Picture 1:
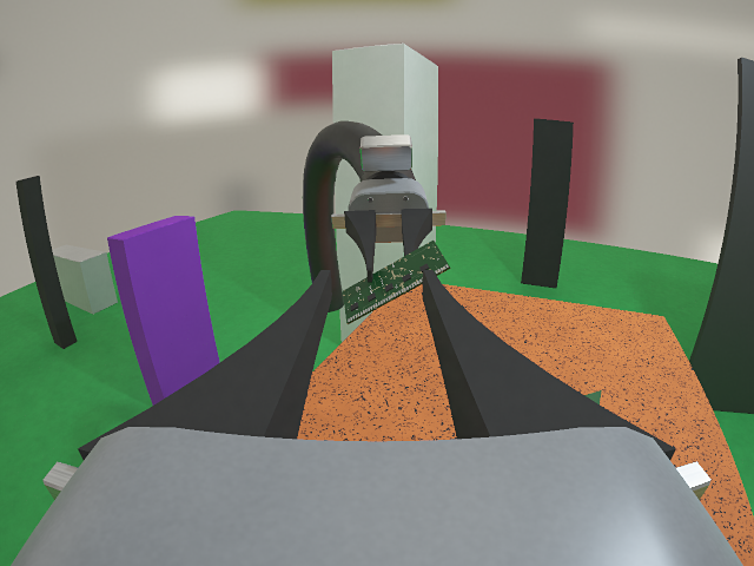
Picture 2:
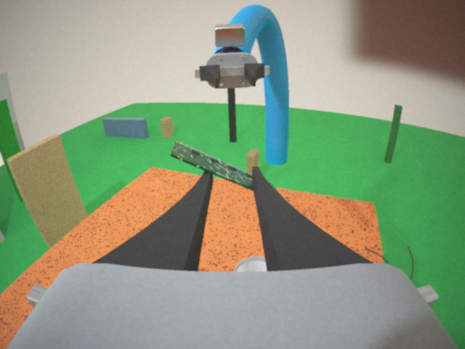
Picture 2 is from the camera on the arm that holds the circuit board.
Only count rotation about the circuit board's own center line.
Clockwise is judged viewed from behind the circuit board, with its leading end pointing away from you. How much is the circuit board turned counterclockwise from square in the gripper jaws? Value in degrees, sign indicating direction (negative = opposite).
-27
